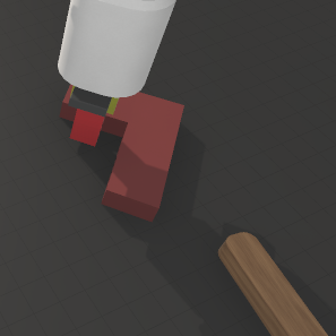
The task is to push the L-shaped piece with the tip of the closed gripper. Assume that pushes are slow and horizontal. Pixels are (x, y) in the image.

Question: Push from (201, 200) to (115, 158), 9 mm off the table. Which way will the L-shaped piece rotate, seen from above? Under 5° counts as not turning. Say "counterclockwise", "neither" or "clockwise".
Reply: clockwise
